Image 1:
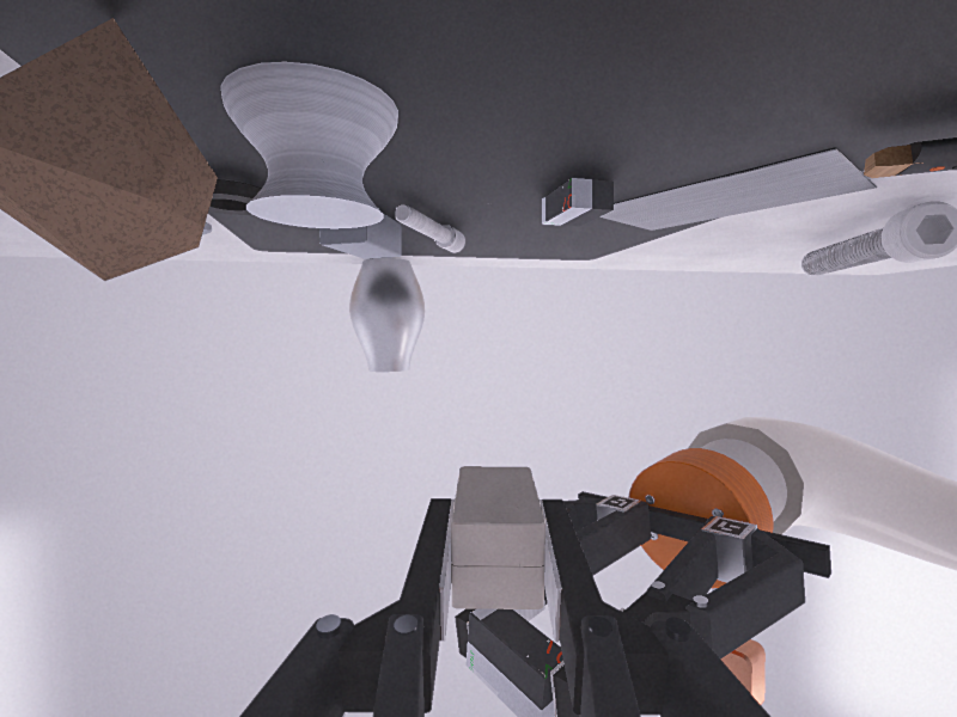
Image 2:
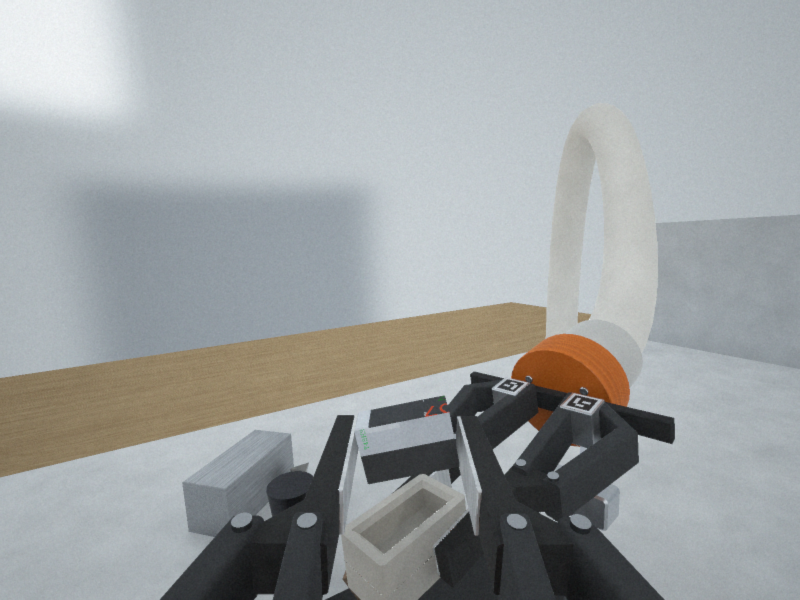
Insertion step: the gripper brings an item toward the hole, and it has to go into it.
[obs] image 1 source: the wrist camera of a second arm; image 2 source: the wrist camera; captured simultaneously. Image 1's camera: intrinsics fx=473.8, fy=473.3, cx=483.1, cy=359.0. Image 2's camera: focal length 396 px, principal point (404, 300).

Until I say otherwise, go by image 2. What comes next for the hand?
Tilt the item's back end 6.4 deg right, pivoting on its leading end. Roll it 43.3 deg counterclockwise, as seen from its back end. Move the item 5.0 mm left and 5.5 mm away from the camera. Then push it straight in.

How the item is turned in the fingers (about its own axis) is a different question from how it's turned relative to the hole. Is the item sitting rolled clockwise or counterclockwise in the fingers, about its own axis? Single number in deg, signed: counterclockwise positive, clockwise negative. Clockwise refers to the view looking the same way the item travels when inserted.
-0.2

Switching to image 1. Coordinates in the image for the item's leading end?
(518, 632)

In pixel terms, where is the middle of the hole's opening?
(495, 563)

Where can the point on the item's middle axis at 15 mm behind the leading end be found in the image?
(514, 671)

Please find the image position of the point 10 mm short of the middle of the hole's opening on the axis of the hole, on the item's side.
(495, 593)

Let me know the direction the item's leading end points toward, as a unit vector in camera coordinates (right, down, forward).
[0.06, -0.98, -0.21]

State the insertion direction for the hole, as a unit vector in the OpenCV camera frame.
[0.01, -0.99, -0.11]

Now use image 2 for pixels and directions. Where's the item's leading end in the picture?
(413, 465)

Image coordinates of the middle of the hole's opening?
(405, 512)

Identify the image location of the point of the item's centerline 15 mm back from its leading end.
(405, 428)

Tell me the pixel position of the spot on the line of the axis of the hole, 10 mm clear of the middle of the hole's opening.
(402, 489)

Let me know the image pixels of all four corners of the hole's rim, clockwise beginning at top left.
(358, 529), (422, 483), (447, 497), (383, 548)

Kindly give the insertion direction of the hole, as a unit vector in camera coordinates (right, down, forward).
[0.10, 0.98, 0.17]

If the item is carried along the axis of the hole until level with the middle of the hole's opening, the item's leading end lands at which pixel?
(419, 521)

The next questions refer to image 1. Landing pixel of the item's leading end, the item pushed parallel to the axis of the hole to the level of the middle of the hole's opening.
(519, 564)
